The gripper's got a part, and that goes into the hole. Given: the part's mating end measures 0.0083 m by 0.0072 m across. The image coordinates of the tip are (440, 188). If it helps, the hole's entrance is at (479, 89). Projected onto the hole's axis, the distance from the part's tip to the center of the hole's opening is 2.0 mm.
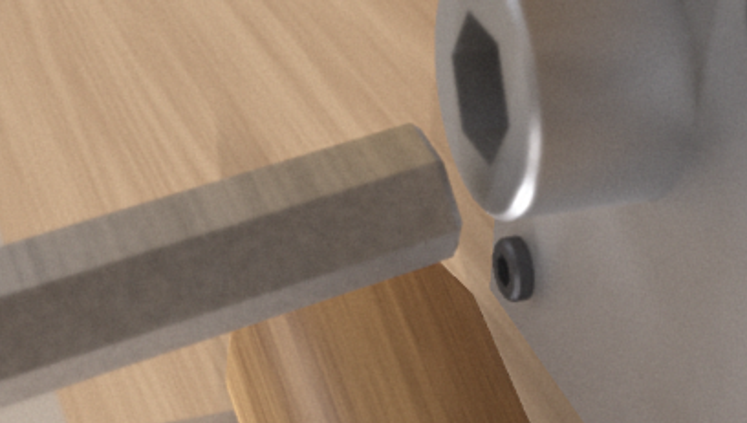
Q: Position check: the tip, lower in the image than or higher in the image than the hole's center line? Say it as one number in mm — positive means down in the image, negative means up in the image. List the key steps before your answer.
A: Tip at (440, 188), hole at (479, 89)
Gap along the axis ≈ 2.0 mm
Pushed straight in, it lands at (472, 184)
Its miss has a component of 93.5 px down in the image
Scale that way ≈ 17.48 px/mm
Offset = 93.5 / 17.48 = 5.3 mm
Final answer: 5.3
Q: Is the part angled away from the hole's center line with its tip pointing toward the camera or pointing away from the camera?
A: Toward
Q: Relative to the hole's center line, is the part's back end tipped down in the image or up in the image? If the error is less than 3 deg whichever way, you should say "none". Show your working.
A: Tip at (440, 188)
20 mm back along its center line: (97, 297)
If it were straight, that would be at (80, 233)
The difference has a component of 67.4 px down in the image
At about 18.82 px/mm, that's 67.4 / 18.82 = 3.6 mm
Its back end leans asin(3.6 / 20) = 10° that way, so its tip points up in the image
Final answer: Down
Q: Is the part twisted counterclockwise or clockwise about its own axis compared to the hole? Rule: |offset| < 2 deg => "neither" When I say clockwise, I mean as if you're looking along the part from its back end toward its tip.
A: Clockwise
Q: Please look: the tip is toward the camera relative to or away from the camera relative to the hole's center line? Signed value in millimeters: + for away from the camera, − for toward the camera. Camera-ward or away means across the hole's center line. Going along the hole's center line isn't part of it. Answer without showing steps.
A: 3.4
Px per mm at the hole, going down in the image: 18.0
